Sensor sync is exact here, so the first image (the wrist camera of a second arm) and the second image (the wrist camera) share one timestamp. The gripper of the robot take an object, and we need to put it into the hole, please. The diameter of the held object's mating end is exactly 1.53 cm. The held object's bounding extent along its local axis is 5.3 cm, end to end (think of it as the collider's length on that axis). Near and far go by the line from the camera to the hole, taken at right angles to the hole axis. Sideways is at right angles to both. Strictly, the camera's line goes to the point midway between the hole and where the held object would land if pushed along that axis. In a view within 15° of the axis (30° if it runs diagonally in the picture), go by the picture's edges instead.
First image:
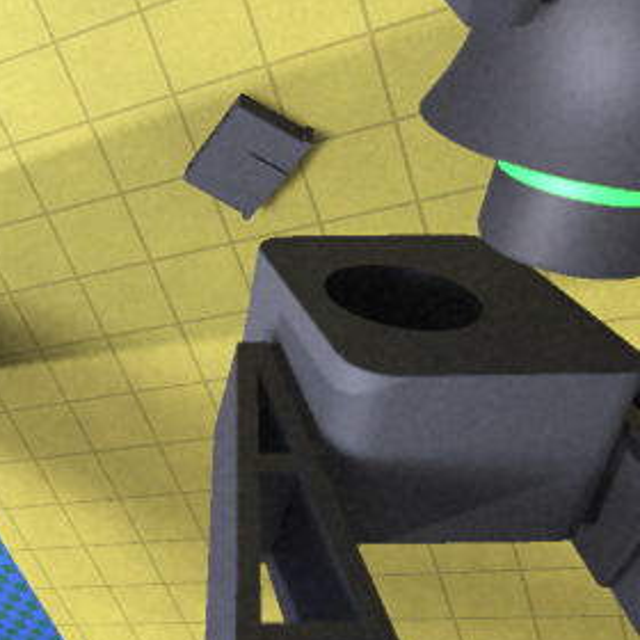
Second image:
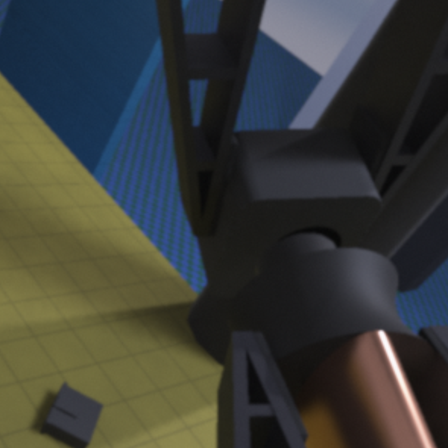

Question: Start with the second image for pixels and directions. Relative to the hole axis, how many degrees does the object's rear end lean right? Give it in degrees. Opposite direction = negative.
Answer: 0.7
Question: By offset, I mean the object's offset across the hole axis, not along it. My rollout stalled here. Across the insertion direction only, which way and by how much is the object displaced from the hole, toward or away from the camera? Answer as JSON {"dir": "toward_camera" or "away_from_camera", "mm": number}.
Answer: {"dir": "toward_camera", "mm": 13}
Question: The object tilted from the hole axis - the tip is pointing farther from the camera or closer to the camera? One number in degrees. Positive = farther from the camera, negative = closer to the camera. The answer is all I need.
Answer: 2.1
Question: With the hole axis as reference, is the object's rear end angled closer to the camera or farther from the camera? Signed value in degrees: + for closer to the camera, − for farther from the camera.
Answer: 2.1
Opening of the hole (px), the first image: (401, 295)
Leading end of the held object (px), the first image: (564, 243)
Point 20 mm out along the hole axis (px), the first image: (447, 114)
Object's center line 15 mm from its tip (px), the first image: (623, 87)
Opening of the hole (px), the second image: (303, 251)
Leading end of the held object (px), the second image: (294, 259)
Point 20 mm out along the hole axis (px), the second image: (329, 325)
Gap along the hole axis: 11 mm
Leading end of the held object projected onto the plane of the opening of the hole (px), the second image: (280, 219)
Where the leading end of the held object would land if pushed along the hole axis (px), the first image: (531, 342)
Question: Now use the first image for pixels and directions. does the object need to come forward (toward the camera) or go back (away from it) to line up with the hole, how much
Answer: back, 4 mm
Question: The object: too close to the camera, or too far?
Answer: Too close
